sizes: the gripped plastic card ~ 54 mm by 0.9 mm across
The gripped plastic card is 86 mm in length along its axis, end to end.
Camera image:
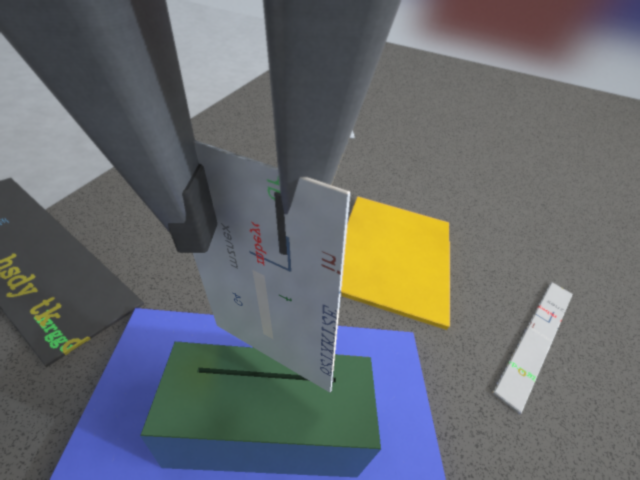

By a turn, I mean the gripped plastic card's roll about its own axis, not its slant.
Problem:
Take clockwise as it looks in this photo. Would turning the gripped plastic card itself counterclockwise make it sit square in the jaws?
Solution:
yes
